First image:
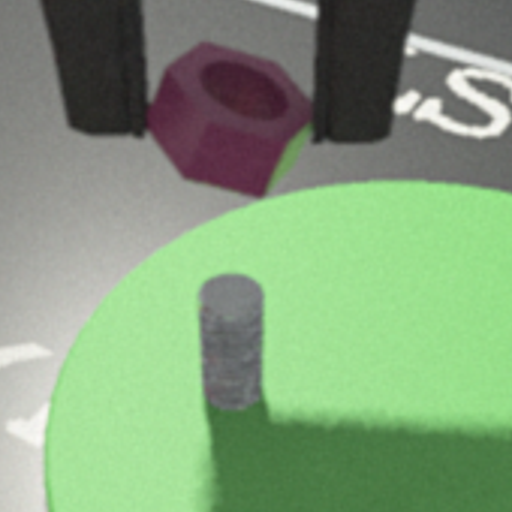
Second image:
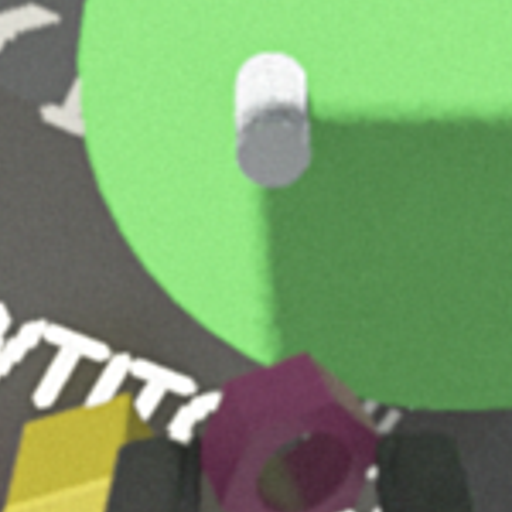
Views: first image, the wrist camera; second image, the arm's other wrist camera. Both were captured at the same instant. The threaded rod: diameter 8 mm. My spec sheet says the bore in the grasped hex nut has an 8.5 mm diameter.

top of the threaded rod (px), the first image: (230, 293)
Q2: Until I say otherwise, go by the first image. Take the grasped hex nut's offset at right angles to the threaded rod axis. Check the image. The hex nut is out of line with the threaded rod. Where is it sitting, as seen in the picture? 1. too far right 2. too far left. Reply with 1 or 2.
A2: 2
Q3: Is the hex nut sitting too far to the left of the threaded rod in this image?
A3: Yes
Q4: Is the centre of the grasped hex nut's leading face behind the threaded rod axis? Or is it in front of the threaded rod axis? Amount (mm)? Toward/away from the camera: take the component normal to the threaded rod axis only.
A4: in front, 9.8 mm
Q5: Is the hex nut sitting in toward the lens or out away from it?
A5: in
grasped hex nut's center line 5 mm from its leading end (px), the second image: (296, 458)
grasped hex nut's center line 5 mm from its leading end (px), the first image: (237, 105)
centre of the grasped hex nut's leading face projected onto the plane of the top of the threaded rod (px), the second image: (272, 235)
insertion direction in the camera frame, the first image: [-0.01, 0.77, 0.64]
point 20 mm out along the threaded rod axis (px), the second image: (273, 277)
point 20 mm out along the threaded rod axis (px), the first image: (228, 149)
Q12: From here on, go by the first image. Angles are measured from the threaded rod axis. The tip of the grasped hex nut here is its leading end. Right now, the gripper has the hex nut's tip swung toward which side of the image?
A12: Left
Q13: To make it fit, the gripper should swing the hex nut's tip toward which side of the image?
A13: Right
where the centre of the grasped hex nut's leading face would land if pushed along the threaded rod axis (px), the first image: (223, 354)
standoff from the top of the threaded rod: 26.9 mm
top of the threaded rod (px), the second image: (272, 156)
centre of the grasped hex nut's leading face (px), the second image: (274, 419)
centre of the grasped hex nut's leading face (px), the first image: (218, 148)
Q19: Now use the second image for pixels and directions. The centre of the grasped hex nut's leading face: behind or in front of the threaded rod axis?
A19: behind
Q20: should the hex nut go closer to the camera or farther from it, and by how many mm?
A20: closer to the camera, 9.8 mm
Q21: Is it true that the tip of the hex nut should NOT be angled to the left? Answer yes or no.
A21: yes
